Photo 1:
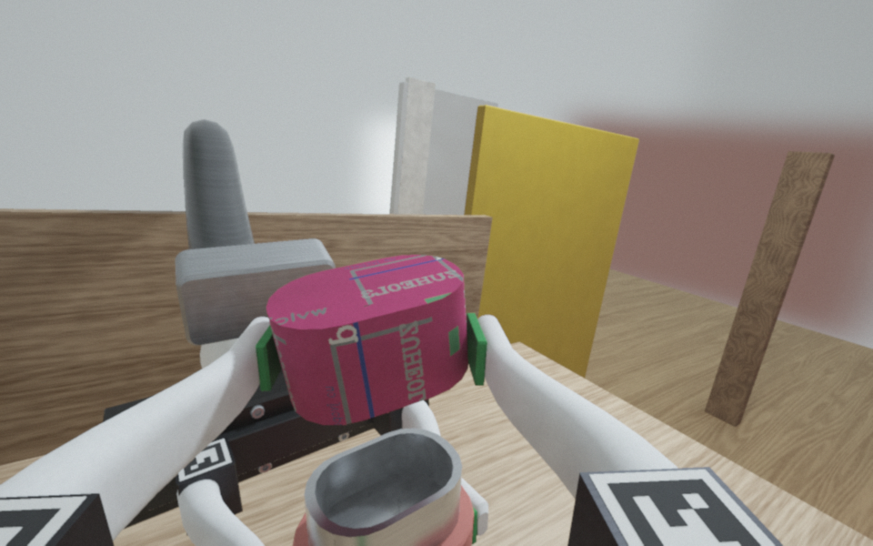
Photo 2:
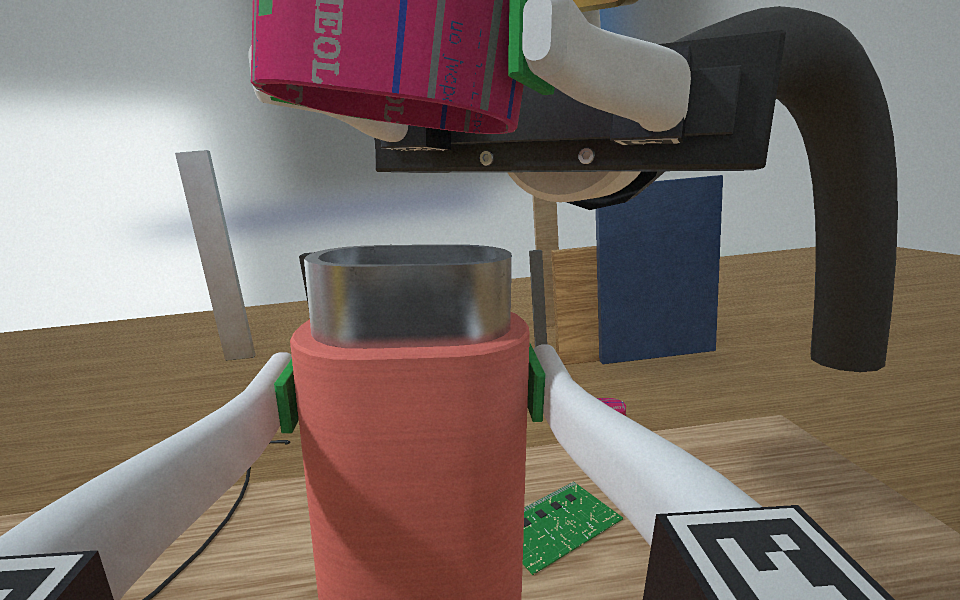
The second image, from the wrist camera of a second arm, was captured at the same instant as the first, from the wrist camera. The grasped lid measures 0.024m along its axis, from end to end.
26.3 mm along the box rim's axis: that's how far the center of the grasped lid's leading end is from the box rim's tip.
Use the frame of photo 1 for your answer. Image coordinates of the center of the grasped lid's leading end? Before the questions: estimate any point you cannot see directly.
(381, 371)
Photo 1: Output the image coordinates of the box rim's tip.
(386, 474)
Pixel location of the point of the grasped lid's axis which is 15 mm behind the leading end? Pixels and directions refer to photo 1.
(373, 320)
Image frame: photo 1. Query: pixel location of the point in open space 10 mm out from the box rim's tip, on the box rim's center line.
(386, 442)
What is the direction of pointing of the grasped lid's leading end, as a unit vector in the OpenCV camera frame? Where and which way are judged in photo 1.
[0.08, 0.92, 0.39]
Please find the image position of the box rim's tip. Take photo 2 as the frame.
(411, 253)
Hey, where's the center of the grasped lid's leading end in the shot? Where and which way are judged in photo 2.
(389, 111)
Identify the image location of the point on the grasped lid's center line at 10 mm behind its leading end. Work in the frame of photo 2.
(395, 49)
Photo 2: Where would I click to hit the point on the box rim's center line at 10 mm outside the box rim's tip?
(409, 204)
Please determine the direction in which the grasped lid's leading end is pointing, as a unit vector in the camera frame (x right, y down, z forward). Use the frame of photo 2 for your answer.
[-0.14, 0.96, 0.23]
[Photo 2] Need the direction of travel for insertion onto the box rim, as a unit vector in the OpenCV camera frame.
[0.00, 0.97, 0.25]
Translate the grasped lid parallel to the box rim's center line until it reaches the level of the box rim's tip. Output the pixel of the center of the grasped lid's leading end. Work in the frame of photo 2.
(396, 259)
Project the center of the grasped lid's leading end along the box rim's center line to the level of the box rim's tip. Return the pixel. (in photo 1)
(383, 454)
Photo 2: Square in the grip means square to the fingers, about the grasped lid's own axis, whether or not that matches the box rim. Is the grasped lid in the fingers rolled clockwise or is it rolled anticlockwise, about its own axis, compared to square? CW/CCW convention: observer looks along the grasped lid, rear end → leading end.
anticlockwise
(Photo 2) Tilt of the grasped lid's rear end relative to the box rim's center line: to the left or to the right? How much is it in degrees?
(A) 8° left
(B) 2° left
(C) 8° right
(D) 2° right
C
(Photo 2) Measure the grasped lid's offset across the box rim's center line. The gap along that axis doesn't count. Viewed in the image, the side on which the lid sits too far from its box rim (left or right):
Left
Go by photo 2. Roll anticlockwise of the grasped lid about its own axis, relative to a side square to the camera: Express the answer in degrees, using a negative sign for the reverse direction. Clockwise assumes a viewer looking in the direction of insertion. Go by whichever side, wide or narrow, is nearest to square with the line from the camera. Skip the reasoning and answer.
-20
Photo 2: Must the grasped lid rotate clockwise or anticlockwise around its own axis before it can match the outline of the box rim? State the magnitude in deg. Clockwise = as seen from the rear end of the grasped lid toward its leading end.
13° anticlockwise
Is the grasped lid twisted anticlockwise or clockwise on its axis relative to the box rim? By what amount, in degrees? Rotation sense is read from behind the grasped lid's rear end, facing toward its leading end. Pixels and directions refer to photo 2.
13° clockwise
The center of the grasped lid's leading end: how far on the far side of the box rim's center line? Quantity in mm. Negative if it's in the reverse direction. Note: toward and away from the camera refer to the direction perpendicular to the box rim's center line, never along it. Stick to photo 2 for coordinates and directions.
-6.4
